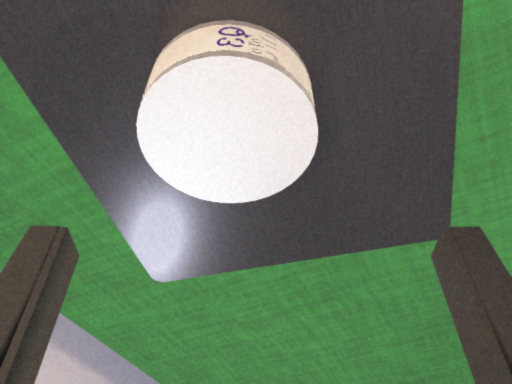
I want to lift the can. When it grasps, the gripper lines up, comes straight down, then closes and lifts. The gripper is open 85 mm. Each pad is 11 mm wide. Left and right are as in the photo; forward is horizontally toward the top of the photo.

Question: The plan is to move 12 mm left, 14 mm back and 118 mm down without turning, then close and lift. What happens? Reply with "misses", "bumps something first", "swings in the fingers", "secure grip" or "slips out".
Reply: slips out
